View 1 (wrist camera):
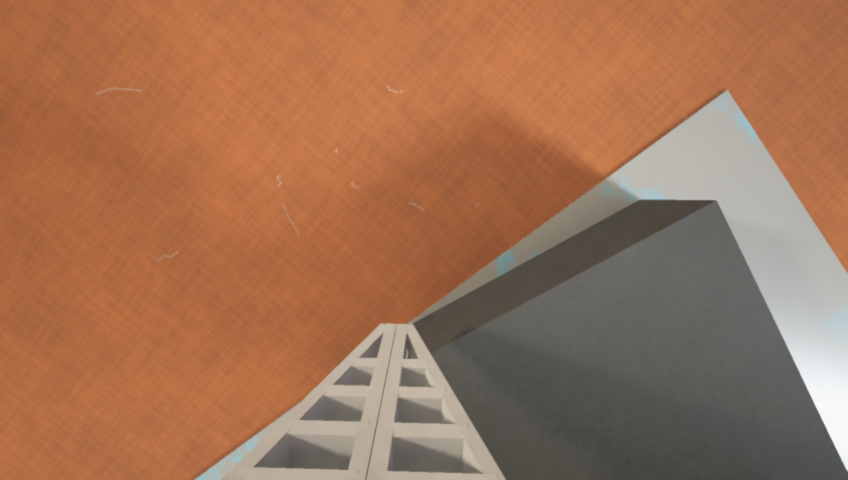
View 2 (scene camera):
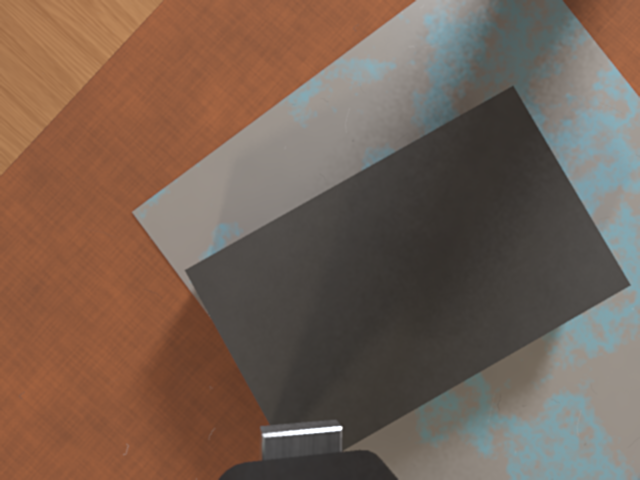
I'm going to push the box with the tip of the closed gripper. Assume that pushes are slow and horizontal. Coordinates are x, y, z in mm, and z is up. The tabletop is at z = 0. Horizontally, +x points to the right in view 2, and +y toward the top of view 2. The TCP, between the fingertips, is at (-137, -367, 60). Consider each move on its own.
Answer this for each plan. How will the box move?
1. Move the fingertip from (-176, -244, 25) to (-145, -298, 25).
It slides, and turns counterclockwise by about 25° (seen from above).
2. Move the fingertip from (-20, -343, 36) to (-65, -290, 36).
It slides, and turns clockwise by about 10° (seen from above).
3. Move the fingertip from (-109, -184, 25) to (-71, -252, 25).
It slides along with almost no turn.
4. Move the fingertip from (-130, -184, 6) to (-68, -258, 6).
It slides along with almost no turn.
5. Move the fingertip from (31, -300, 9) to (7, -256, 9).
It slides, and turns counterclockwise by about 15° (seen from above).
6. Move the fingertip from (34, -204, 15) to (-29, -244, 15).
It slides along with almost no turn.
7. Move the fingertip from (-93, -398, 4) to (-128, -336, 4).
It slides, and turns clockwise by about 15° (seen from above).
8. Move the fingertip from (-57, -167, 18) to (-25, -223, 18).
It slides, and turns clockwise by about 25° (seen from above).
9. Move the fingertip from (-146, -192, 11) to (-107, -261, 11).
It slides, and turns counterclockwise by about 20° (seen from above).
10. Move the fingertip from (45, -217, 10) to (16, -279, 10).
It slides, and turns clockwise by about 20° (seen from above).
